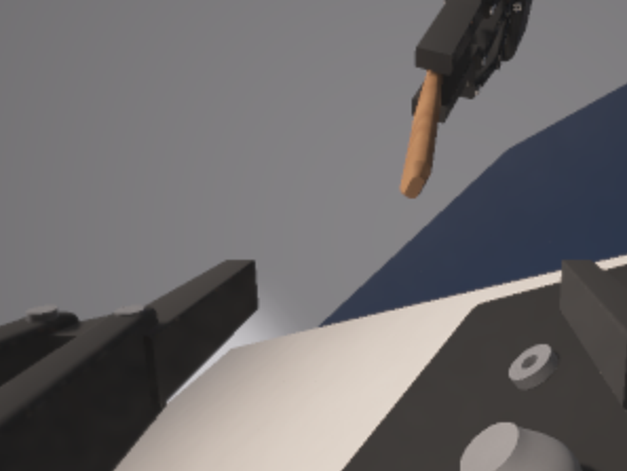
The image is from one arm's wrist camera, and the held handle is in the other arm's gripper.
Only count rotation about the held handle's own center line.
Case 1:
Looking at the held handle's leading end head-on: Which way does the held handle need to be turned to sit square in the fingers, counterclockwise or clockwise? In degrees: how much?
17 deg counterclockwise
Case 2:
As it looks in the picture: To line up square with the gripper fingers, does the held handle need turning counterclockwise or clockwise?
counterclockwise
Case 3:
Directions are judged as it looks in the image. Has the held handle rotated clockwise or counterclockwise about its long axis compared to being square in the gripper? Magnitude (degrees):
17 deg clockwise
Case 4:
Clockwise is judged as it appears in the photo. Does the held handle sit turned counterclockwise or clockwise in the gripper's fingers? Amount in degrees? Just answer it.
17 deg clockwise
